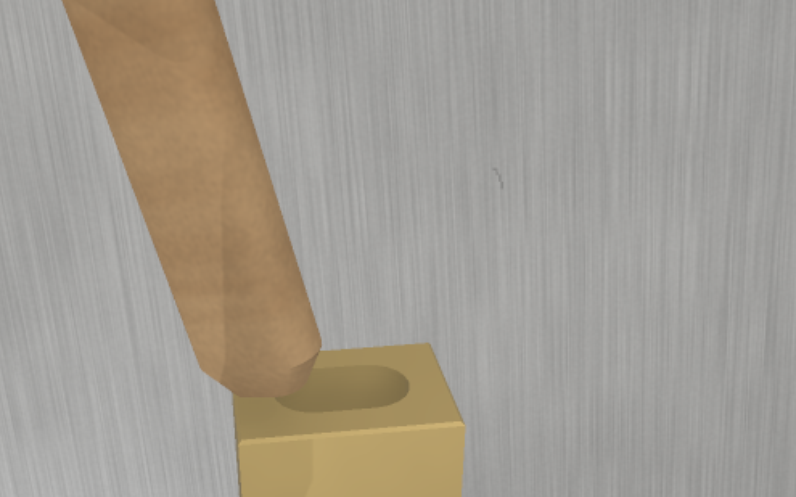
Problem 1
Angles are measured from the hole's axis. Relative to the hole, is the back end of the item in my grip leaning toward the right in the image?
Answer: No
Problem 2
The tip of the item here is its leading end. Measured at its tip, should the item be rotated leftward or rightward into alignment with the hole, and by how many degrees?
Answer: Leftward, 14.7°
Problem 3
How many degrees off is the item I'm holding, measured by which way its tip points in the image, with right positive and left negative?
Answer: 14.7°
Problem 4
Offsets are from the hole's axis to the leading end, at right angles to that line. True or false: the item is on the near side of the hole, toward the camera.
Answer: True
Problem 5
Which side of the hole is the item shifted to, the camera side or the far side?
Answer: The camera side, 5.1 mm.
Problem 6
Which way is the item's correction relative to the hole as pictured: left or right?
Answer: Right
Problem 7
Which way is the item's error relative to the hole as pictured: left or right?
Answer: Left
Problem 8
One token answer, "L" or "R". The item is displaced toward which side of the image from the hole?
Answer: L
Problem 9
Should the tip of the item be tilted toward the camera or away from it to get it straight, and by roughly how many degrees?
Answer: Away from the camera, 4.0°
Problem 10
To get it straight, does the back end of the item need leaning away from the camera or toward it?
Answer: Toward the camera
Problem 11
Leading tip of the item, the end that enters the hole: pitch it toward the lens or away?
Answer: Away
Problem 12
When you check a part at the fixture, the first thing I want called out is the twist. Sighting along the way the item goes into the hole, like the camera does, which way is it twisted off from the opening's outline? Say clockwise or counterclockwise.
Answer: clockwise
